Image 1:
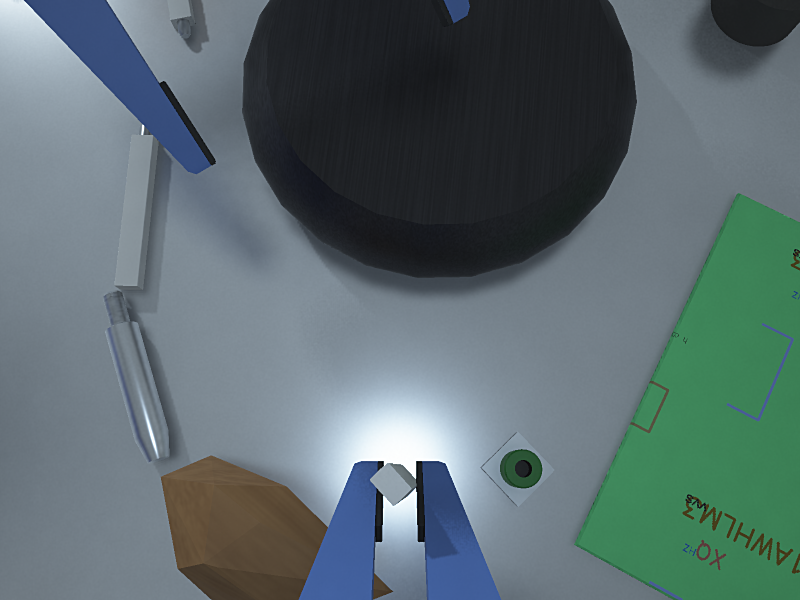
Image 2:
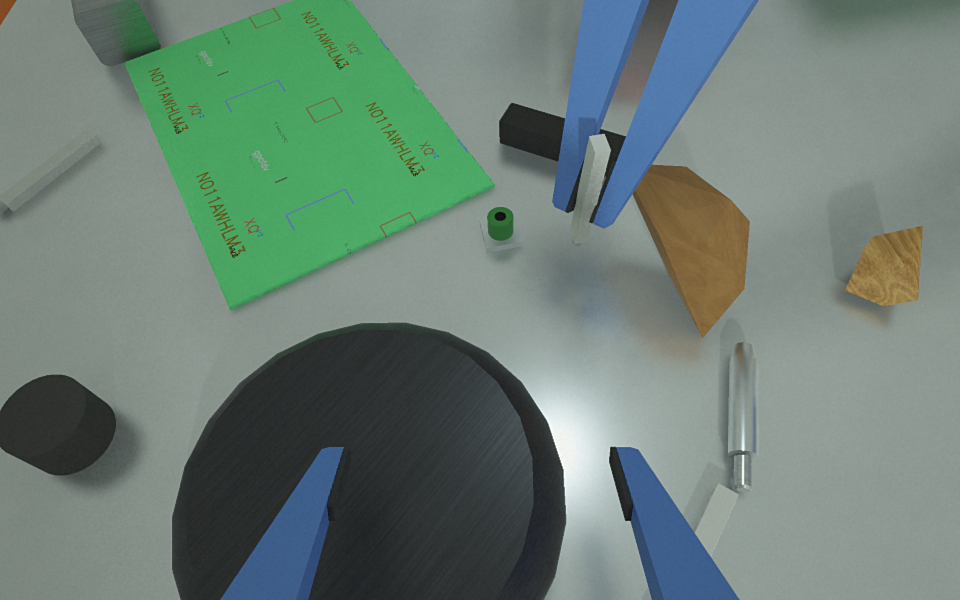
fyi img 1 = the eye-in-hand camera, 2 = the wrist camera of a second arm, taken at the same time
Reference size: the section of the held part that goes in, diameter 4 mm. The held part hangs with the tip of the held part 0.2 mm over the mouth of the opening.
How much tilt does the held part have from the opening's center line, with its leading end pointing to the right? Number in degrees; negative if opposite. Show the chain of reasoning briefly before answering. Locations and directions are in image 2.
Leading end at (576, 243)
50 mm back along its center line: (598, 149)
If it were straight, that would be at (589, 146)
The difference has a component of 9.2 px to the right
At about 3.29 px/mm, that's 9.2 / 3.29 = 2.8 mm
Its rear end leans asin(2.8 / 50) = 3° that way, so its leading end points to the left
Final answer: -3
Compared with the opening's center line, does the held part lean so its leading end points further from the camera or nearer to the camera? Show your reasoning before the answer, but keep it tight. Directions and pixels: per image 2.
If it were straight, the held part would be seen about 37° from end-on
It's seen about 36° from end-on
Its rear end leans 37 - 36 = 1° nearer to the camera, so its leading end points further from the camera
Final answer: Further
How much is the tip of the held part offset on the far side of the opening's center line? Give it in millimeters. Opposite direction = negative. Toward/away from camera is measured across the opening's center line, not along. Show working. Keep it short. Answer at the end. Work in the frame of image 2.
Leading end at (576, 243), opening at (500, 216)
Gap along the axis ≈ 0.2 mm
Pushed straight in, it lands at (576, 243)
Its miss has a component of 24.6 px nearer to the camera
Scale that way ≈ 2.11 px/mm
Offset = 24.6 / 2.11 = 11.7 mm
Final answer: -11.7
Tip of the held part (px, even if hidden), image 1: (405, 480)
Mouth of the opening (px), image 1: (523, 468)
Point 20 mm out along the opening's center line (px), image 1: (537, 468)
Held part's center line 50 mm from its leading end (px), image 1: (391, 483)
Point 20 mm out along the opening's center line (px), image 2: (499, 181)
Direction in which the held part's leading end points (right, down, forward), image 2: [-0.01, 0.50, 0.87]
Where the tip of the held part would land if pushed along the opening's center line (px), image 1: (405, 480)
